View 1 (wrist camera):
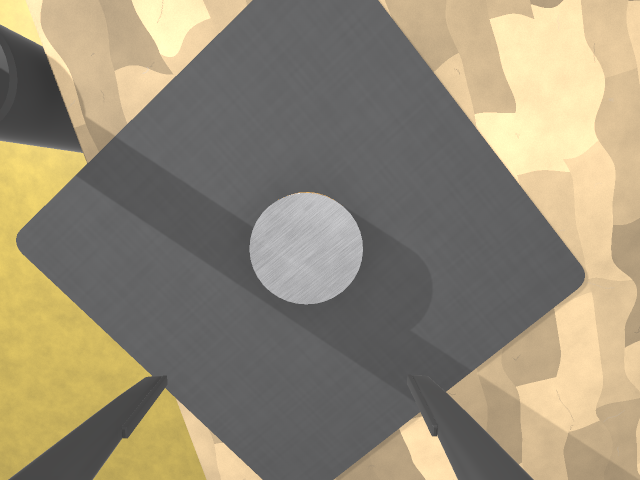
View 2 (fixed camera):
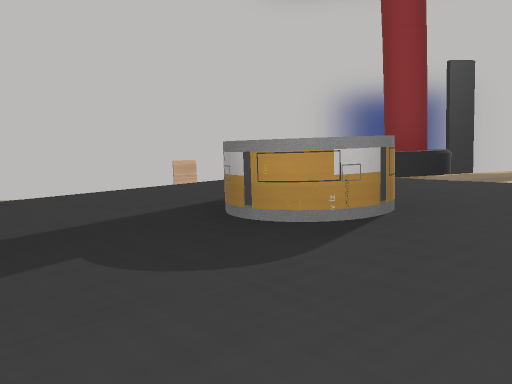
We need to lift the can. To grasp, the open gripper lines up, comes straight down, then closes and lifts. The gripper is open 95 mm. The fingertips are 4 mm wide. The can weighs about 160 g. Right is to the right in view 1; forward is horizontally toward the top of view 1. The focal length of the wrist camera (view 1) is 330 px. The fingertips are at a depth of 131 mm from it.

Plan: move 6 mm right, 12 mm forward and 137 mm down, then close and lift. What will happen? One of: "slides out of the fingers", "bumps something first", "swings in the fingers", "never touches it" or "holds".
holds

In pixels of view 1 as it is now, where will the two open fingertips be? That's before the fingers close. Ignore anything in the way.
(249, 266) and (368, 266)

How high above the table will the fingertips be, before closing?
19 mm
